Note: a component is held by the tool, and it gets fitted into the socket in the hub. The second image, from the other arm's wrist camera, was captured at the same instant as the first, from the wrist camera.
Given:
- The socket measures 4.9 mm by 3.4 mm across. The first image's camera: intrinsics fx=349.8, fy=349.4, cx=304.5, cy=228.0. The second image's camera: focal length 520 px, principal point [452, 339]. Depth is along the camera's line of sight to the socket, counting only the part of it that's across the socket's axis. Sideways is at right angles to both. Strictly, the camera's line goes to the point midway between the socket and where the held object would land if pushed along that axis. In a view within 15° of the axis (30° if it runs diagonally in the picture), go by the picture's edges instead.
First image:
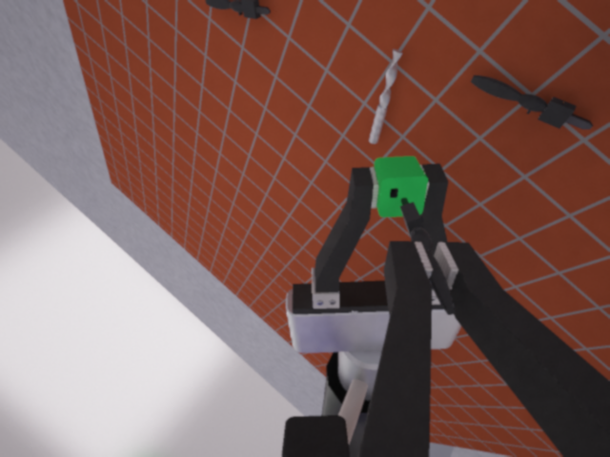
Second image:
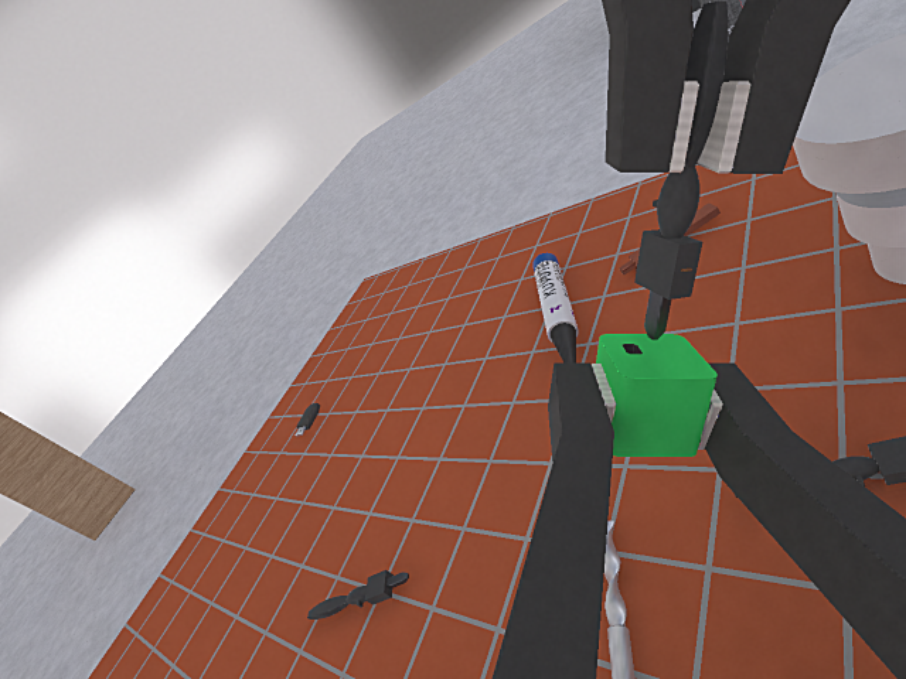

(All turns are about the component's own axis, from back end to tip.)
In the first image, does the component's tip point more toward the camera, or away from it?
away
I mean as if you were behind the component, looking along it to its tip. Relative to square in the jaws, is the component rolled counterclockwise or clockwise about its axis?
counterclockwise
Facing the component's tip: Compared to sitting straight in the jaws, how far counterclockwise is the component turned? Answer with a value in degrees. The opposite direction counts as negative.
-24
